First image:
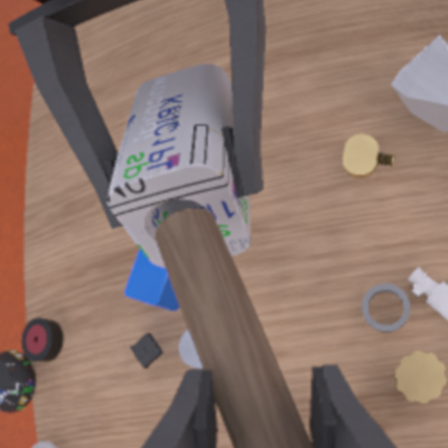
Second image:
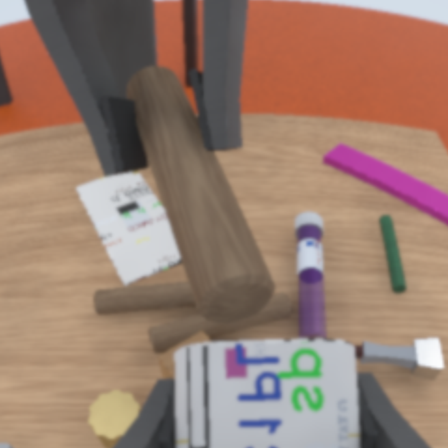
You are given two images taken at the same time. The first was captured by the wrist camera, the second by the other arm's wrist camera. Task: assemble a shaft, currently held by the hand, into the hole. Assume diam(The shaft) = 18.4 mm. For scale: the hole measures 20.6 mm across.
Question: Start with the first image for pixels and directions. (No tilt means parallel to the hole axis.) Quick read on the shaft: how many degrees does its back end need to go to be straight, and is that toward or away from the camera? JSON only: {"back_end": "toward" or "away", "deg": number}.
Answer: {"back_end": "toward", "deg": 5}

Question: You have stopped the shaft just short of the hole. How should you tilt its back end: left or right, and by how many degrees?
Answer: Left, 21°

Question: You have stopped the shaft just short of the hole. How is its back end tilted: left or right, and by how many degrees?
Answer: Right, 21°

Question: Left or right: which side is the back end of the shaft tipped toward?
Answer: Right

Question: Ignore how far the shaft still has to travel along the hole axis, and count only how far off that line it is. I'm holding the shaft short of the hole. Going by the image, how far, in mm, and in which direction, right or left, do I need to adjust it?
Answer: 1 mm, left

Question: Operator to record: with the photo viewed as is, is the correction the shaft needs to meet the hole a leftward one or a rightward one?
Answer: Leftward

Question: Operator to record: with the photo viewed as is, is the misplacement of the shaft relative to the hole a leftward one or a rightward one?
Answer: Rightward

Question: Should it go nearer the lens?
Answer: No

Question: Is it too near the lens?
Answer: Yes
